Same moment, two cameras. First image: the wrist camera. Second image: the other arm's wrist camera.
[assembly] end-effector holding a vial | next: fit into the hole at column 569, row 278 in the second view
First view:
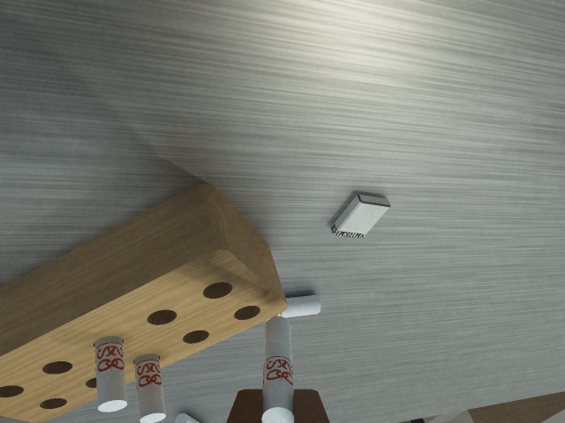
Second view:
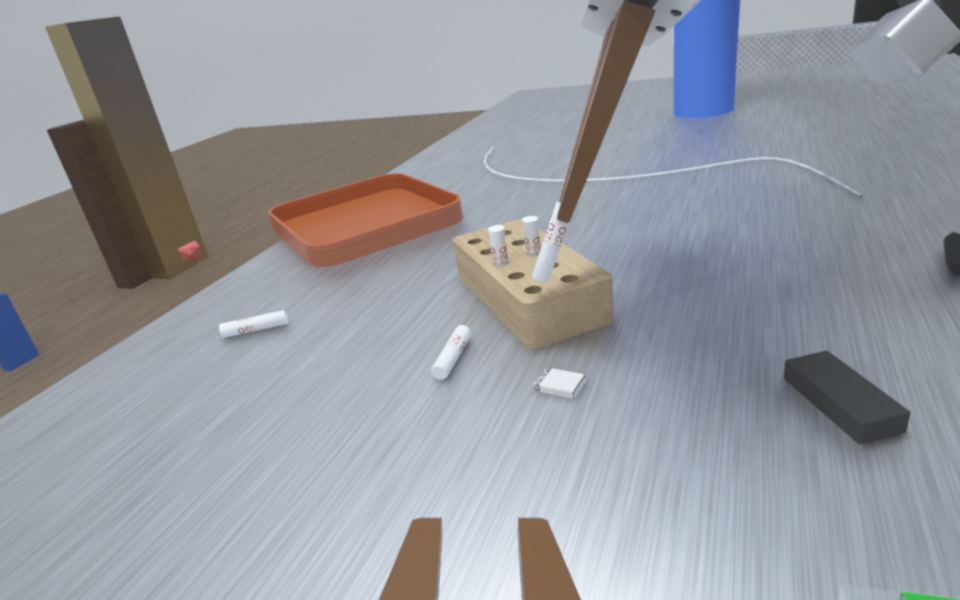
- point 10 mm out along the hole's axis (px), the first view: (223, 317)
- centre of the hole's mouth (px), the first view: (217, 290)
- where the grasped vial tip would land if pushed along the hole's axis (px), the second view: (541, 296)
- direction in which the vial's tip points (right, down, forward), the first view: [0.00, -0.45, 0.89]
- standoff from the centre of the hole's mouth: 9.7 mm
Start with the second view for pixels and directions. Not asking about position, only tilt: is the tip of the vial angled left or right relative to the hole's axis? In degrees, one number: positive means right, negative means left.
-24
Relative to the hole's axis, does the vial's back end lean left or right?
right
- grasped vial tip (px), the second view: (539, 279)
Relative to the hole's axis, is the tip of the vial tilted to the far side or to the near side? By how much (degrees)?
15° to the near side
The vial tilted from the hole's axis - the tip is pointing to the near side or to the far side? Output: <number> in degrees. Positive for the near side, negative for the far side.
15
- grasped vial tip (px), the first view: (278, 325)
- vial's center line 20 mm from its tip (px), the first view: (278, 366)
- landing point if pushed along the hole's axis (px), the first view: (271, 301)
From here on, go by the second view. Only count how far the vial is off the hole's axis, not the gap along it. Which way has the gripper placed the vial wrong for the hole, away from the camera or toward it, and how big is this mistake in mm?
Toward the camera, 18.3 mm.
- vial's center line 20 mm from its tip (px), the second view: (552, 243)
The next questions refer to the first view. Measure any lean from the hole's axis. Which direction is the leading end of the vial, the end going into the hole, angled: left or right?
right
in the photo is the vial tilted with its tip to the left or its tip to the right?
right
